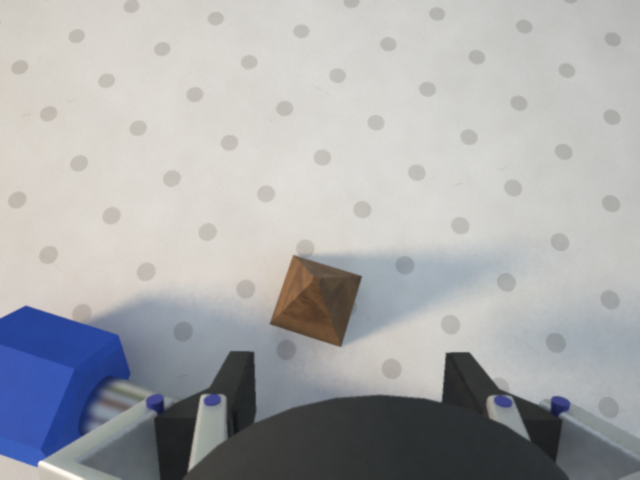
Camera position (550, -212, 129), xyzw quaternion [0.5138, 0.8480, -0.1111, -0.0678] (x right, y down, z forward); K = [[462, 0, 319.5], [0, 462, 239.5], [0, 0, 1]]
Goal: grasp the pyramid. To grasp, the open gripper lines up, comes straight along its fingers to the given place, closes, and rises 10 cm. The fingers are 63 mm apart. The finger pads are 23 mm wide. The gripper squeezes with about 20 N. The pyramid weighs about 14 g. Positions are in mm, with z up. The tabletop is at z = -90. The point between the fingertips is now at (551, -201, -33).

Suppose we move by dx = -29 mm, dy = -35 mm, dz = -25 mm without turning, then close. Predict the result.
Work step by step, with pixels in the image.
Open fingertips: (223, 274) and (376, 274)
Their height above the table: 32 mm
Way in: clear.
The fingers overlap it by 23 mm from their tips.
Width at the pads: 20 mm
Once gripped, the pads press on it about 20° from head-on.
Weight: about 14 g
Center of mass: (316, 295)
The pads can hold that.
Answer: It's held firmly, and lifts cleanly.

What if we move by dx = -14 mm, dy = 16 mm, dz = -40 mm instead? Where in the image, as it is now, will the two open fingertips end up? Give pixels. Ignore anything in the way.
(317, 364) and (465, 365)

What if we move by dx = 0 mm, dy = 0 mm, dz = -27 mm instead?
(264, 379) and (425, 379)
